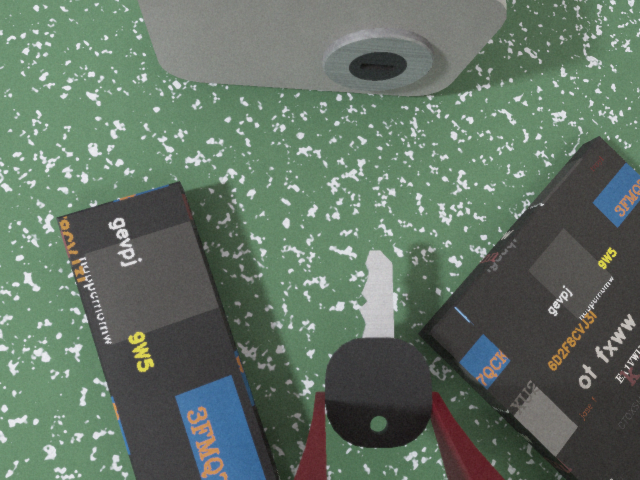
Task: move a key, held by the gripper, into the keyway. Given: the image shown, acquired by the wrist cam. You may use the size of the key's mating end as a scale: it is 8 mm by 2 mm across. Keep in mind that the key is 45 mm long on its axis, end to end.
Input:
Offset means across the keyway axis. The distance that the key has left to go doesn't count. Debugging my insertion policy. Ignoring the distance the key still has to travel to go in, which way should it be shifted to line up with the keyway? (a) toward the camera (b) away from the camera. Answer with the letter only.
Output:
a

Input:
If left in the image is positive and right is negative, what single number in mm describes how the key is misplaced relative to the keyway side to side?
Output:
+1.5 mm

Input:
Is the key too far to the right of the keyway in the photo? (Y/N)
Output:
N

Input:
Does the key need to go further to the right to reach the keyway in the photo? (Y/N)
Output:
Y
